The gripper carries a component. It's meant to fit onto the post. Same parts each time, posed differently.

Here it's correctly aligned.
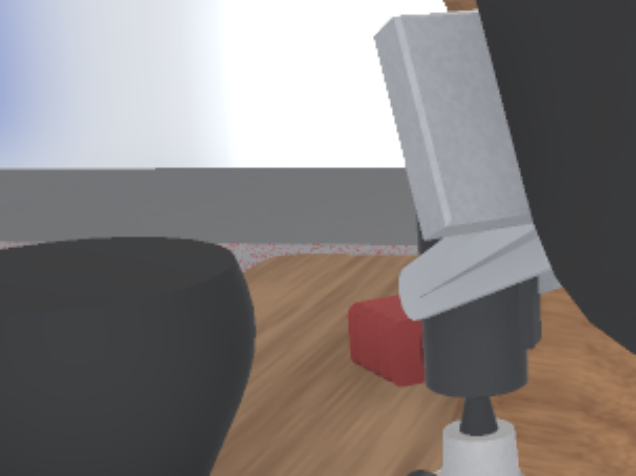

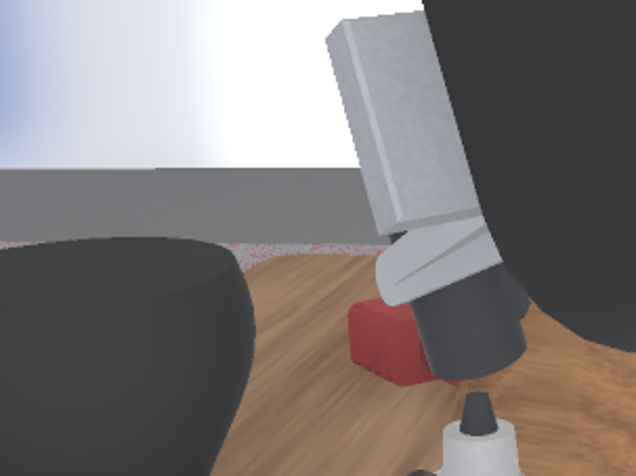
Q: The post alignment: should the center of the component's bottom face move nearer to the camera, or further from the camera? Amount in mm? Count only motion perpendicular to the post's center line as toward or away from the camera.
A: 7.6 mm nearer
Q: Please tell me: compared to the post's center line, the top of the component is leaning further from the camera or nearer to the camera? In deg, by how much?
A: 8 degrees nearer
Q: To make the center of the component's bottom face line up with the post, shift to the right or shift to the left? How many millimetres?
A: 0.6 mm left
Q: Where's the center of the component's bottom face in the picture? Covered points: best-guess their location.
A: (479,356)
